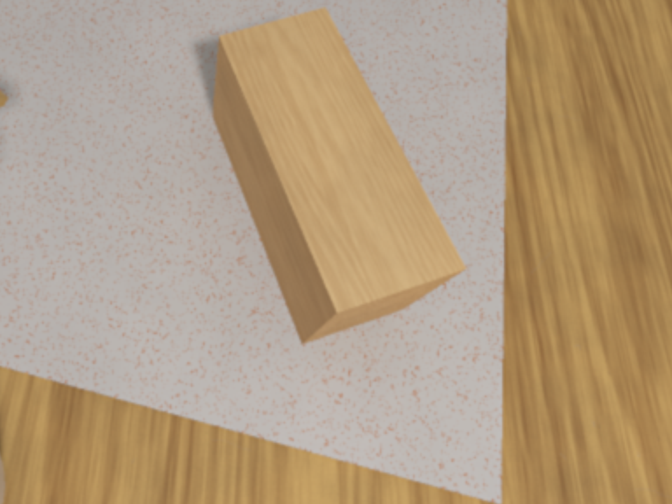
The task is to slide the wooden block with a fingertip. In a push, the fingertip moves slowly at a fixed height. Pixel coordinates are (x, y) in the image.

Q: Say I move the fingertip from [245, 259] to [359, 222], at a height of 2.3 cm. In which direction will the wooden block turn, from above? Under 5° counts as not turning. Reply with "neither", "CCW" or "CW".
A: CCW
